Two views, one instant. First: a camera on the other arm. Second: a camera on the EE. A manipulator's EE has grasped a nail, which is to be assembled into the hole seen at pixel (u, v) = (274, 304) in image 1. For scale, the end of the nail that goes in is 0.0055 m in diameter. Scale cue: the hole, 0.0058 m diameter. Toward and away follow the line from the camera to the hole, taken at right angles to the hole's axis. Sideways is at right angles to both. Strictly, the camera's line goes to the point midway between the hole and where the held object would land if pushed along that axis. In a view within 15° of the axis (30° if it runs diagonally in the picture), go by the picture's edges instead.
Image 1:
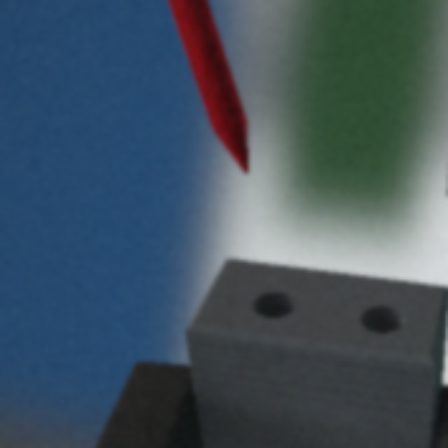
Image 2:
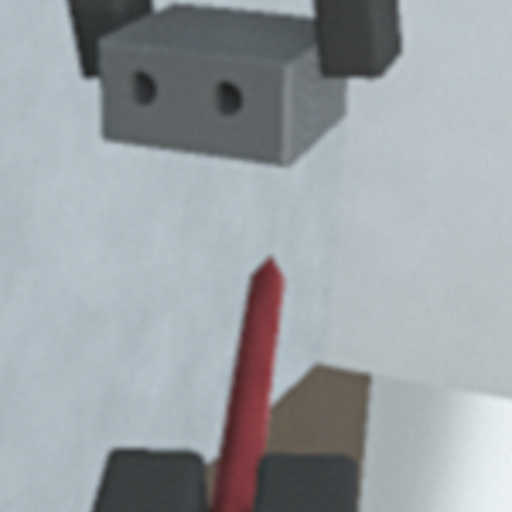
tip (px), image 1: (247, 173)
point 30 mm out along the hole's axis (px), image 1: (265, 97)
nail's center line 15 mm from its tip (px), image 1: (216, 83)
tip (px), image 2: (271, 257)
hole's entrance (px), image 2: (226, 98)
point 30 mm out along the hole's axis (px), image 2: (136, 163)
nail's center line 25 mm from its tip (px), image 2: (258, 339)
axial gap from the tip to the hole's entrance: 6.9 mm
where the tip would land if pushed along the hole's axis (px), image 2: (286, 240)
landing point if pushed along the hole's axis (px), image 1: (249, 211)
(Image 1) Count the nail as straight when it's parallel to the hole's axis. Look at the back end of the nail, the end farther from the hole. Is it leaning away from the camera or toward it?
Away
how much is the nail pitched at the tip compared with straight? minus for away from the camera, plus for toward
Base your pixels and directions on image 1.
+6.7°
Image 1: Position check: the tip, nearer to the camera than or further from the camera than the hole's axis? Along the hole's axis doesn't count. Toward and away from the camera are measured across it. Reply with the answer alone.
further
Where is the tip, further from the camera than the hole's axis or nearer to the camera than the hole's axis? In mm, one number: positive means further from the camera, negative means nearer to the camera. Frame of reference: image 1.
24.4
